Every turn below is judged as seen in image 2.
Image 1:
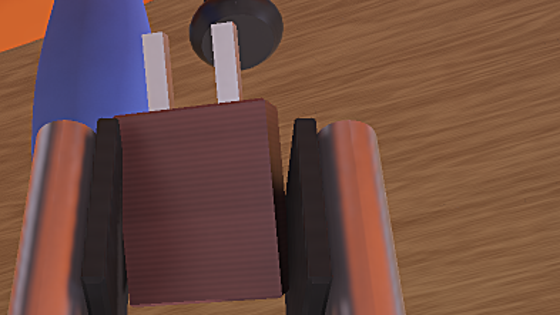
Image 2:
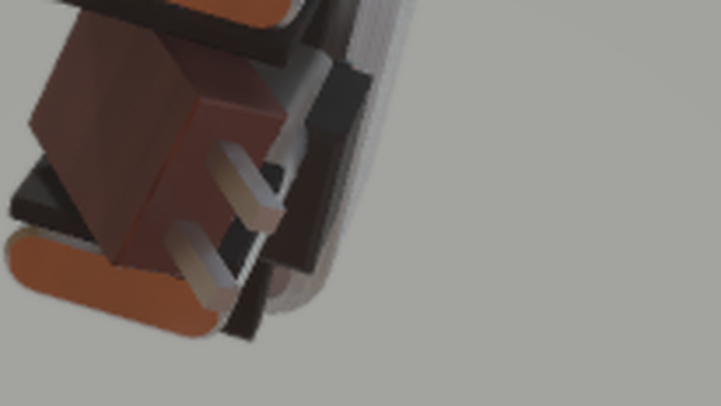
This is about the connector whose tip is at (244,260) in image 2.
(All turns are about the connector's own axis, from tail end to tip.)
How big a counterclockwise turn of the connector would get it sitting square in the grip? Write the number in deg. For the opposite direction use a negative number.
13
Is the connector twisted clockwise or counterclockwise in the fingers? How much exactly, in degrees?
clockwise, 13°
